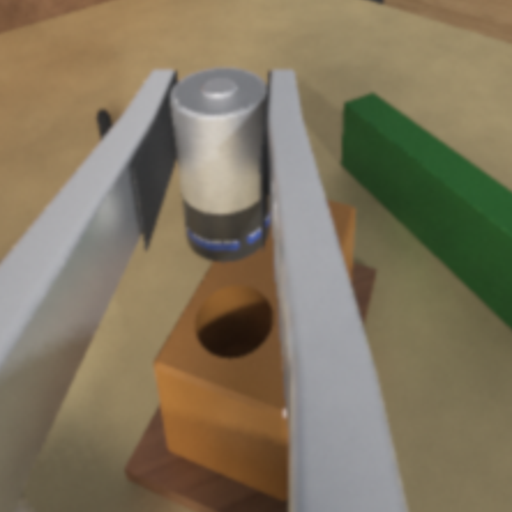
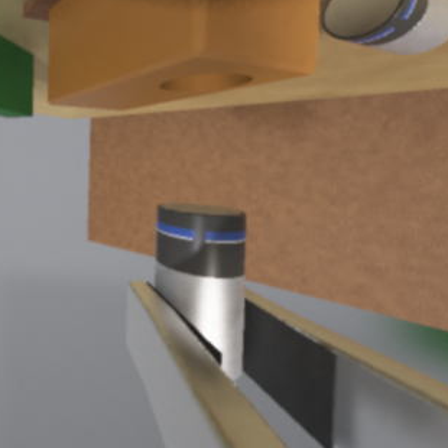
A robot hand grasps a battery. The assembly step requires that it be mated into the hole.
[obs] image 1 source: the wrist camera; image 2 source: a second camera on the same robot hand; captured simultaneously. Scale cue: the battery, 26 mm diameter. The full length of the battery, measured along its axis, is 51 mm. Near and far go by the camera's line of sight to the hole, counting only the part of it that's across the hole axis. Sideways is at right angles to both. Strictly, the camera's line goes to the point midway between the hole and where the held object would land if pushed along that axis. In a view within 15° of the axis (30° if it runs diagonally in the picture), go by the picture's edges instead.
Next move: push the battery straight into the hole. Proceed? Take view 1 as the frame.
Yes. It's lined up and straight, so slide it straight in.
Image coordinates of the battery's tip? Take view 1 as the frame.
(228, 228)
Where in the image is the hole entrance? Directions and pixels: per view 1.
(234, 319)
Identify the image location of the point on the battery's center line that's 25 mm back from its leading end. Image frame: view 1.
(224, 163)
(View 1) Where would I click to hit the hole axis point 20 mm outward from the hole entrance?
(231, 278)
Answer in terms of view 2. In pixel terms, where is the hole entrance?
(203, 83)
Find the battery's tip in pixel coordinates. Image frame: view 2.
(199, 208)
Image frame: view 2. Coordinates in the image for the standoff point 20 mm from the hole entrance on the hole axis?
(201, 143)
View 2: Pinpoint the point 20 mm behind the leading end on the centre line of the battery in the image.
(197, 267)
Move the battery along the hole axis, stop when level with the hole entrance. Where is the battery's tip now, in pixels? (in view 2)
(202, 83)
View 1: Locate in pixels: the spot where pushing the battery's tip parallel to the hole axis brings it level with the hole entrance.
(235, 319)
